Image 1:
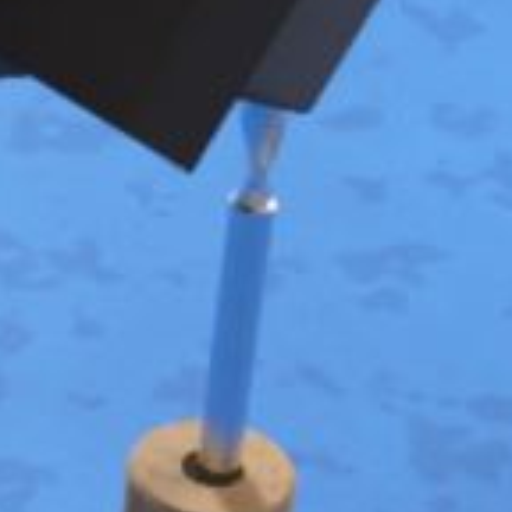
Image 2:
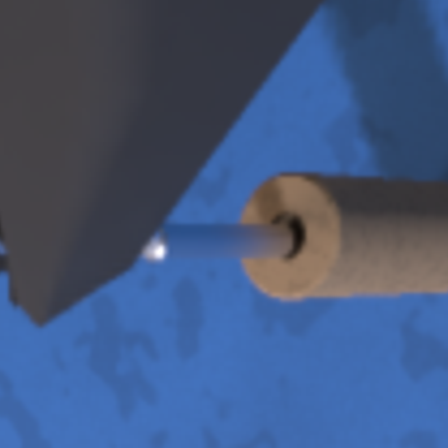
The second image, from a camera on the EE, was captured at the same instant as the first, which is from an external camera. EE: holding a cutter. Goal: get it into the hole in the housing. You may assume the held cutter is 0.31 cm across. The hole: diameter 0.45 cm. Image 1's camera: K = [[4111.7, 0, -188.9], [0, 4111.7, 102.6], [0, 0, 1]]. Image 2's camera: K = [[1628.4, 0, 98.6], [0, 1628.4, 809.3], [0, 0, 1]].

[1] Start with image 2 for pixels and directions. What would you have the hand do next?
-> It's lined up and straight, so guide it straight in.
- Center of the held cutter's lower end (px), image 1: (218, 462)
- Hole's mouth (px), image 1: (212, 467)
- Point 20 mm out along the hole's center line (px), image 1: (244, 230)
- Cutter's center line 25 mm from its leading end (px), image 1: (257, 162)
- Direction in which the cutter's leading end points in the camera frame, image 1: [-0.05, 0.84, 0.54]
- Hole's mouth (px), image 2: (286, 235)
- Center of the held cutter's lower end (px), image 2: (281, 241)
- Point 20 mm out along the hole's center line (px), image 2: (168, 234)
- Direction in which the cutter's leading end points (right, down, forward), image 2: [0.60, -0.26, 0.75]
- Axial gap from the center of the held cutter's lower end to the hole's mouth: 0.2 mm
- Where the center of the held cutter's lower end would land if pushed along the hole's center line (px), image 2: (282, 241)
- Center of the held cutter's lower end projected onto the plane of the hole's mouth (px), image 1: (218, 464)
